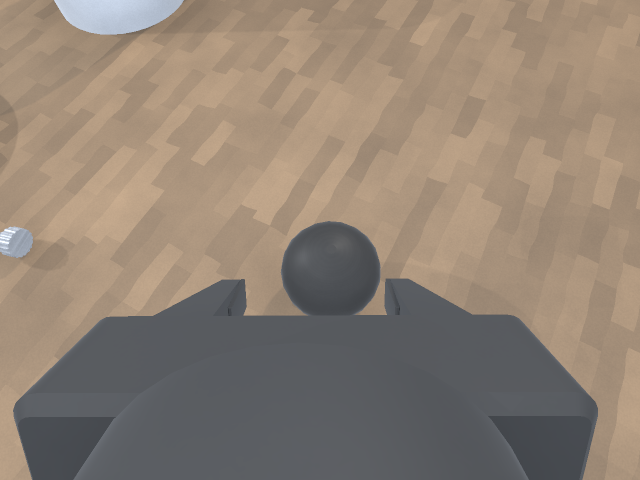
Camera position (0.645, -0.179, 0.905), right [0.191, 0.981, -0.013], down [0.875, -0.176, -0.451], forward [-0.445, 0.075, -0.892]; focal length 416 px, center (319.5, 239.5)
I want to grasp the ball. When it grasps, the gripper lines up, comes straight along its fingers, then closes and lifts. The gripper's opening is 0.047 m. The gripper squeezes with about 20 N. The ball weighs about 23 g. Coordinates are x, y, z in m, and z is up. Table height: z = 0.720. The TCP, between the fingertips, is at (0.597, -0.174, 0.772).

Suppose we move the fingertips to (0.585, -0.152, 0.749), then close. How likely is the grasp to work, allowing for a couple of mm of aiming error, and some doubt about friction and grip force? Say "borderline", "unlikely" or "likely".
unlikely
